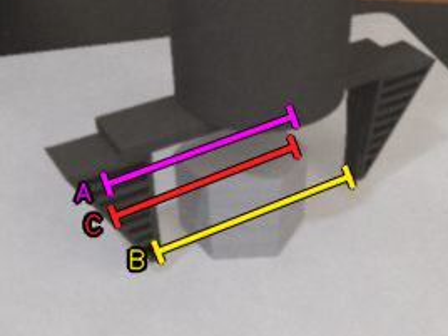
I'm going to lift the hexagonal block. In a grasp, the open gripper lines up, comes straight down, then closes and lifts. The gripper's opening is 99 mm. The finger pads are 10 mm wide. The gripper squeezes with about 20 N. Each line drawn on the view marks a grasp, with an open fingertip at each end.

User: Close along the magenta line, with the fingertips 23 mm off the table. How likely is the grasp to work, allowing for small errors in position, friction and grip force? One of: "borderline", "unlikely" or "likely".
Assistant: unlikely
